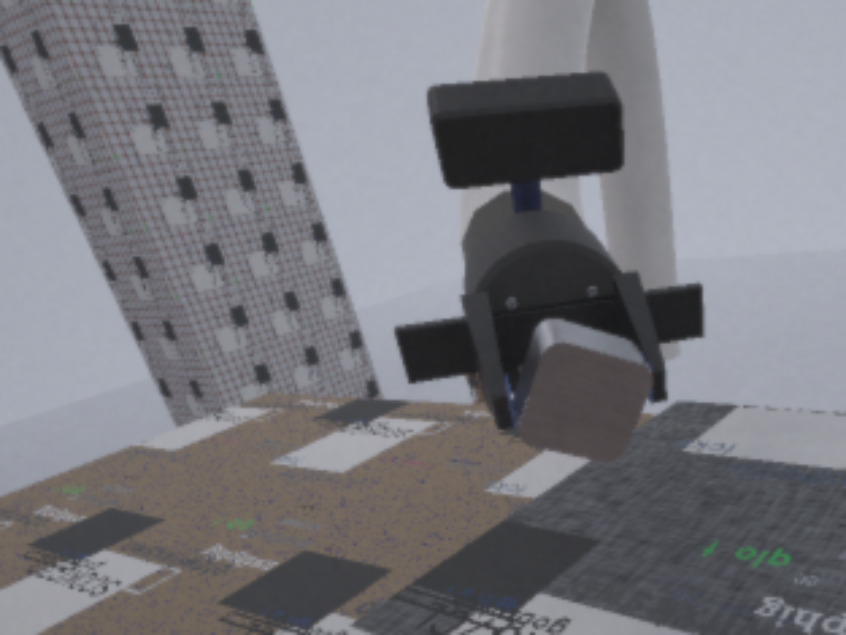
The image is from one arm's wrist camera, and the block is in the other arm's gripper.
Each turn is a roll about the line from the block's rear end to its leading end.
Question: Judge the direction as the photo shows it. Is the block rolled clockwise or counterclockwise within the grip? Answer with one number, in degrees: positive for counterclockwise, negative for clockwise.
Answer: -26
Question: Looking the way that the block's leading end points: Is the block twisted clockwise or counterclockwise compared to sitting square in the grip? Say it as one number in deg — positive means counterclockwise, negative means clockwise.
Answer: 26
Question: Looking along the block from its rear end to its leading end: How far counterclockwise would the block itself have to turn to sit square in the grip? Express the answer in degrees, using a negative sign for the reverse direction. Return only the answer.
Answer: -26
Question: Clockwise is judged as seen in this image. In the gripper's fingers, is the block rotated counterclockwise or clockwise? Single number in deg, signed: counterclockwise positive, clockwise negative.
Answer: -26
